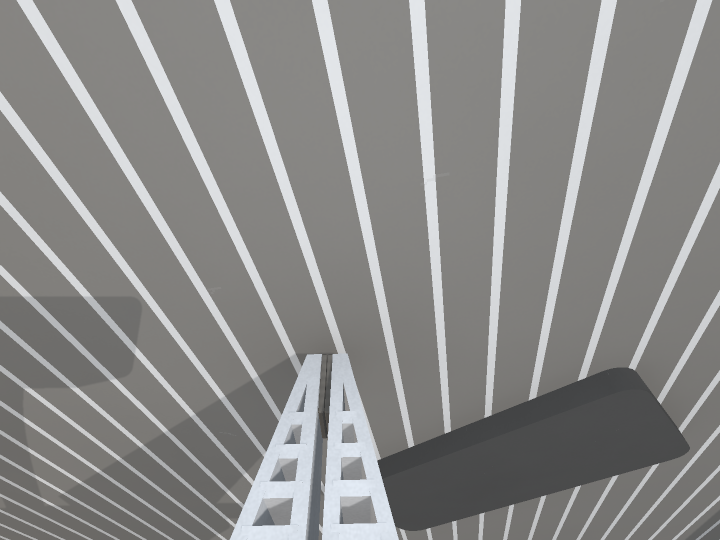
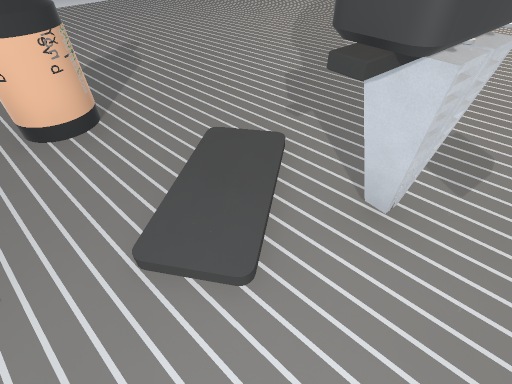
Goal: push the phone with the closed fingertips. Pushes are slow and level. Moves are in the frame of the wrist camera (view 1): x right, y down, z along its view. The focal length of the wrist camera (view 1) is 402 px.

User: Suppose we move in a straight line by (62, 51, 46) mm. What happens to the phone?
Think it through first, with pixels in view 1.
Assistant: The push goes from (328, 368) to (483, 461).
In view 1, it goes mostly right.
The center of mass is at (493, 468).
The push's line passes through the center of mass.
Pushing right, through the center of mass, slides it with almost no turn.
Answer: It slides along with almost no turn.
